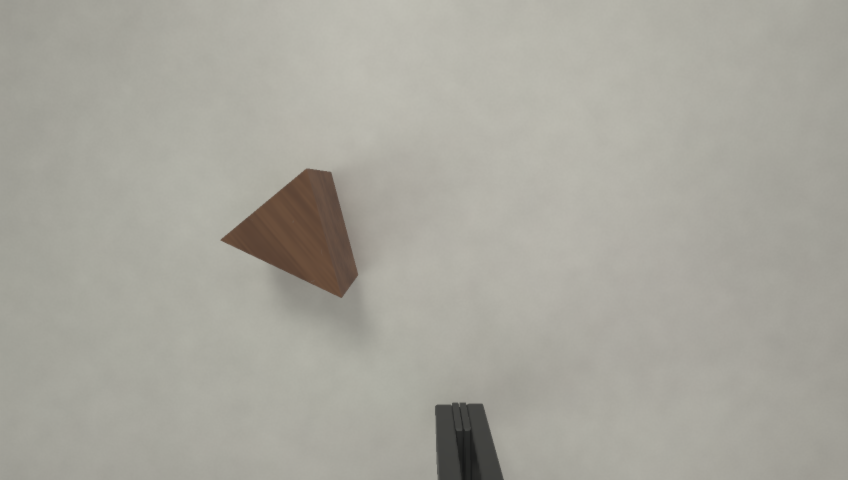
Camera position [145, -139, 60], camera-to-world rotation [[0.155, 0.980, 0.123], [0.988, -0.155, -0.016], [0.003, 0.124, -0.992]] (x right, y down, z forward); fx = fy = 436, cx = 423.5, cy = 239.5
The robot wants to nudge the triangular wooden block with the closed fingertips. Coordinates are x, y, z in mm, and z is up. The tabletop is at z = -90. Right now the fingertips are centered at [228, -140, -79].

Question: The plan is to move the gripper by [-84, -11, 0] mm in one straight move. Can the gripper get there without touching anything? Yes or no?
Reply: Yes
